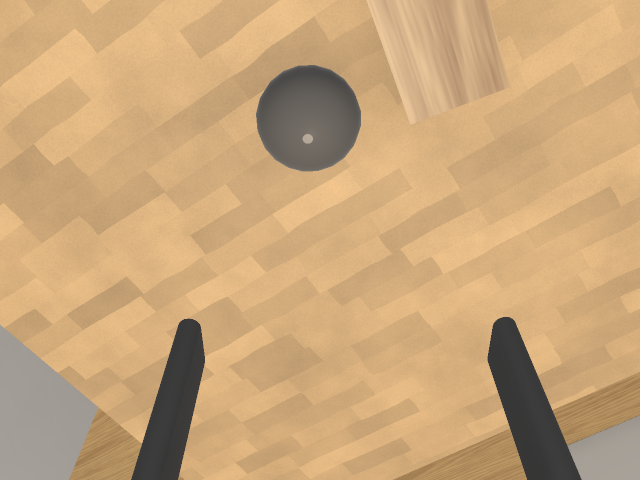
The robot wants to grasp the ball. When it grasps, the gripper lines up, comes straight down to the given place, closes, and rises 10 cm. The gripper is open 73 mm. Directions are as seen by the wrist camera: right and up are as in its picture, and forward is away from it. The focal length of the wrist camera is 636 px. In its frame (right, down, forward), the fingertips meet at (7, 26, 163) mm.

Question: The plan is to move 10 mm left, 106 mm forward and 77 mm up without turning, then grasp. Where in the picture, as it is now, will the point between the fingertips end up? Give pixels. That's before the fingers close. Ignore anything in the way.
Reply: (311, 118)

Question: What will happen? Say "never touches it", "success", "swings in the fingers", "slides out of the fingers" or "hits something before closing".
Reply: success
